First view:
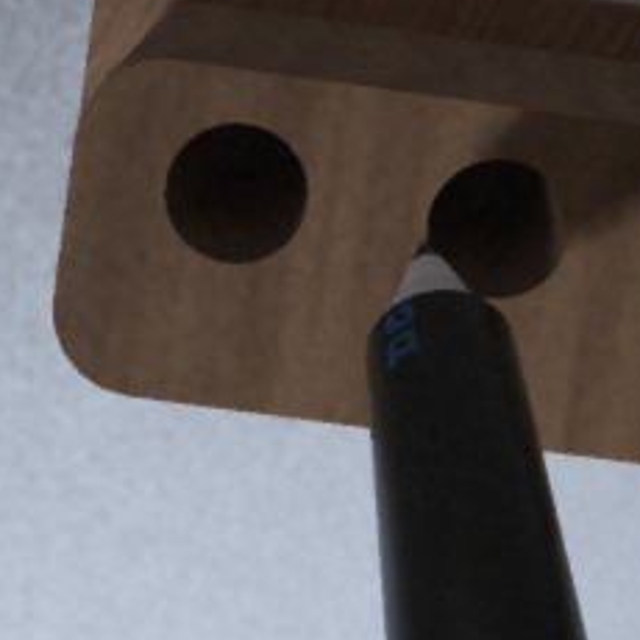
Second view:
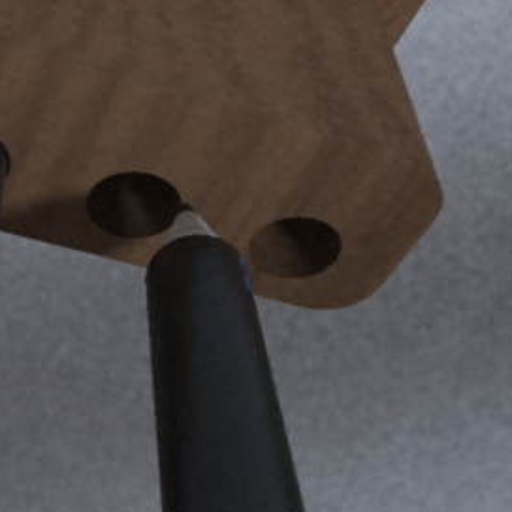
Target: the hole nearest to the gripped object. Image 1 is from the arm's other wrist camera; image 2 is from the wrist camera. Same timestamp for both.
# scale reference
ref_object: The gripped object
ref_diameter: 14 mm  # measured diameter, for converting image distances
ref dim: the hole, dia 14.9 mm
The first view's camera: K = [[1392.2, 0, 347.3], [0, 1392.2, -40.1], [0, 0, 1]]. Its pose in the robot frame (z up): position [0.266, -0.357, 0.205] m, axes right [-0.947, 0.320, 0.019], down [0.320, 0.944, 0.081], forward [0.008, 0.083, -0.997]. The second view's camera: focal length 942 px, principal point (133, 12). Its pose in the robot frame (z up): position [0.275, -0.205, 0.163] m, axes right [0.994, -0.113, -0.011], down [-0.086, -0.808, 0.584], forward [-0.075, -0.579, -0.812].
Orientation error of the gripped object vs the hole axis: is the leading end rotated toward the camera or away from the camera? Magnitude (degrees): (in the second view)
Away, 15°

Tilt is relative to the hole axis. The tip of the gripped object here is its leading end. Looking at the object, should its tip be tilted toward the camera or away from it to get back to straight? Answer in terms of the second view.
toward

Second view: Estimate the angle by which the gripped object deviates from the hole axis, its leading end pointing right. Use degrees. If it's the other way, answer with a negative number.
-3
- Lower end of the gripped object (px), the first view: (424, 248)
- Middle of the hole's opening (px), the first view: (497, 229)
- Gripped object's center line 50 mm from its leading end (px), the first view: (484, 633)
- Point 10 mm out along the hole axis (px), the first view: (510, 257)
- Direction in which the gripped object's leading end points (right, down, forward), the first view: [-0.03, -0.35, 0.94]
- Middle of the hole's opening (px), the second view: (133, 206)
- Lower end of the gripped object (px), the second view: (185, 207)
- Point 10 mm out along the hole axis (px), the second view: (133, 257)
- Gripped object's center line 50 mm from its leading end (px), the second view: (225, 467)
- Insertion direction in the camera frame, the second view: [0.01, -0.58, 0.81]
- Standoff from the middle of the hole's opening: 0.3 mm
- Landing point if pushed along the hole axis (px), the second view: (185, 205)
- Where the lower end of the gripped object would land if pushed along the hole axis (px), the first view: (424, 247)
